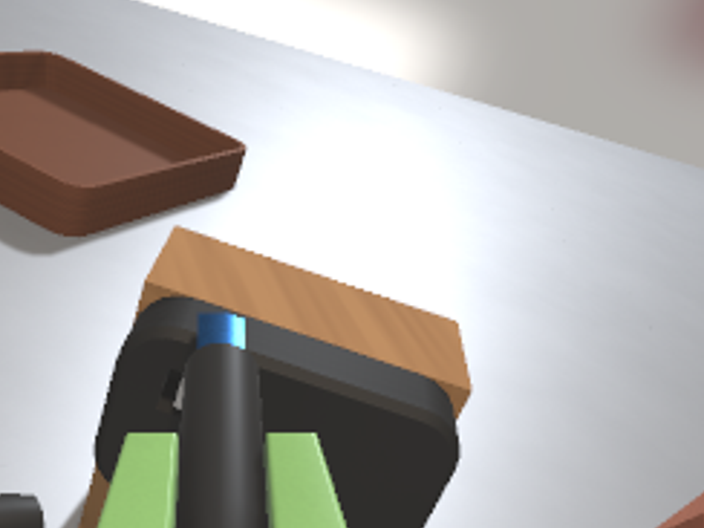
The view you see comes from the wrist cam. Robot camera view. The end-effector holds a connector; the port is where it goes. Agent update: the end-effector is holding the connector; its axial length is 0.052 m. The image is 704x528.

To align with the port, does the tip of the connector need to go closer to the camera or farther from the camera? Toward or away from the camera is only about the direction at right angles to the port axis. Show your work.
Tip at (221, 333), port at (183, 395)
Gap along the axis ≈ 0.9 mm
Pushed straight in, it lands at (221, 331)
Its miss has a component of 73.8 px closer to the camera
Scale that way ≈ 5.23 px/mm
Offset = 73.8 / 5.23 = 14.1 mm
Final answer: Farther

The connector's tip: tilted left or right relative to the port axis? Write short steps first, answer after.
Tip at (221, 333)
30 mm back along its center line: (221, 449)
If it were straight, that would be at (190, 429)
The difference has a component of 36.0 px right
At about 7.41 px/mm, that's 36.0 / 7.41 = 4.9 mm
Its rear end leans asin(4.9 / 30) = 9° that way, so its tip points left
Final answer: Left

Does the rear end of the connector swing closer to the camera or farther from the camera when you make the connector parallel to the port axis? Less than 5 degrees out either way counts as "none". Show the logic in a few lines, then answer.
Tip at (221, 333)
30 mm back along its center line: (221, 449)
If it were straight, that would be at (190, 429)
The difference has a component of 11.0 px farther from the camera
At about 6.18 px/mm, that's 11.0 / 6.18 = 1.8 mm
Its rear end leans asin(1.8 / 30) = 3° that way, so its tip points closer to the camera
Final answer: none

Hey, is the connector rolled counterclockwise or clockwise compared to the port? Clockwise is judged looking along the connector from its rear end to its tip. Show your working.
Across its tip, its midline runs from (198, 333) to (243, 333)
Matched to the port, that would run from (199, 327) to (242, 338)
So it's rolled about 16° counterclockwise
Final answer: Counterclockwise

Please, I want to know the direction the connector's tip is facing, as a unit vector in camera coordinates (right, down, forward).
[-0.02, -0.62, 0.79]

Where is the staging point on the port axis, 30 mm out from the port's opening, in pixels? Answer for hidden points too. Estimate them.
(147, 498)
